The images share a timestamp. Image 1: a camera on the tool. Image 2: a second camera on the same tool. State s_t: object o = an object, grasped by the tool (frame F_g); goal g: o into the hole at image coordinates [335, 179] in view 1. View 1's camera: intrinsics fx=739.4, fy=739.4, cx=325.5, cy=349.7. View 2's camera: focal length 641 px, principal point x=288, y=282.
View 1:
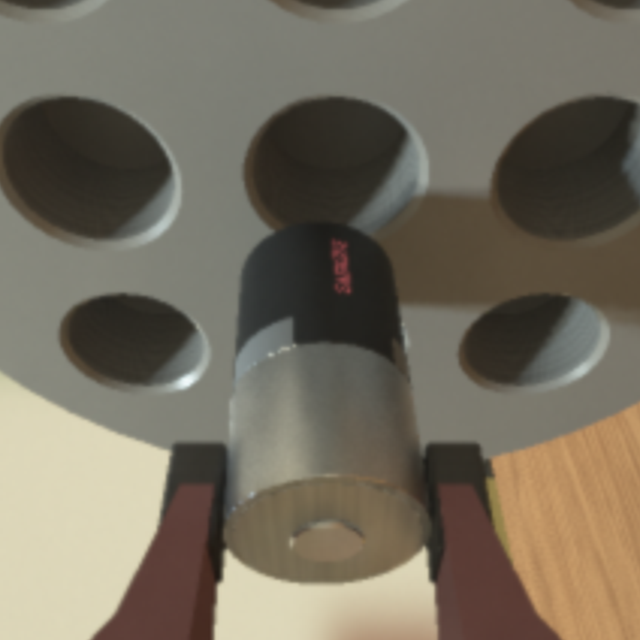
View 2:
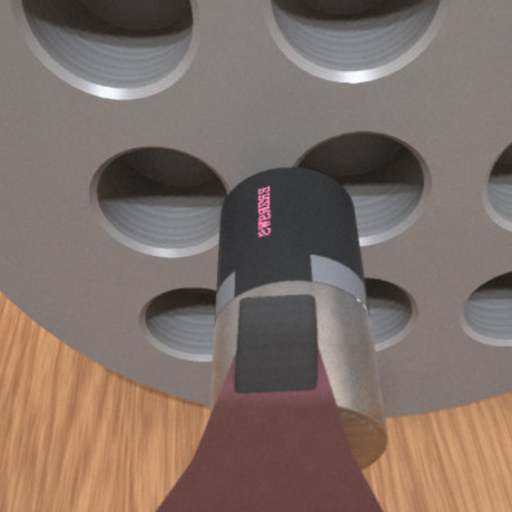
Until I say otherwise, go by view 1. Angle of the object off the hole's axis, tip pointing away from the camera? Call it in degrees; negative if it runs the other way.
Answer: 2

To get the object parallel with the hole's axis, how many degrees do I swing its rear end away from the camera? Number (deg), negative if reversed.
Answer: 2

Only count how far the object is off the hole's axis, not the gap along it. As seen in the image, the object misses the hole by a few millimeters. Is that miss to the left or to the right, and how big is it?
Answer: To the left, 3.9 mm

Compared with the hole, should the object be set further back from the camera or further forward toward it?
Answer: Further forward

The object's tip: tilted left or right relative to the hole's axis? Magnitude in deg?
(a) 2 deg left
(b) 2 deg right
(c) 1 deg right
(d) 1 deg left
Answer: a

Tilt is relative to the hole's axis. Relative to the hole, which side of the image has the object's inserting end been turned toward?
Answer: Left

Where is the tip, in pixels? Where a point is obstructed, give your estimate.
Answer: x=317, y=283

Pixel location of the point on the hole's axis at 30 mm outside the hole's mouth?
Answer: x=337, y=275

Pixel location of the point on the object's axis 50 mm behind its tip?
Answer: x=325, y=478

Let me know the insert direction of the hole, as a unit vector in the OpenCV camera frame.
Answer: [0.00, -0.74, 0.68]

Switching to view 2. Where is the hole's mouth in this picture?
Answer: x=357, y=193

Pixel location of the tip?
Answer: x=287, y=219

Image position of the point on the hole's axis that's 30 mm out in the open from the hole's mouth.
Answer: x=367, y=278

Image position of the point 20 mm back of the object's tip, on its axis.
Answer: x=290, y=280

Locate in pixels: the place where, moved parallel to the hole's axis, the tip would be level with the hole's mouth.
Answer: x=287, y=186

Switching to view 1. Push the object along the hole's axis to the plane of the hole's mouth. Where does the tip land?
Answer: x=317, y=246

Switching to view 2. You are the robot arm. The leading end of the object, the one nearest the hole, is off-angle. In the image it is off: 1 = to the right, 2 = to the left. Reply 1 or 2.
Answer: 2

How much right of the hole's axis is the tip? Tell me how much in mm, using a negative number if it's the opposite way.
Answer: -17.9

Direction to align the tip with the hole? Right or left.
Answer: right
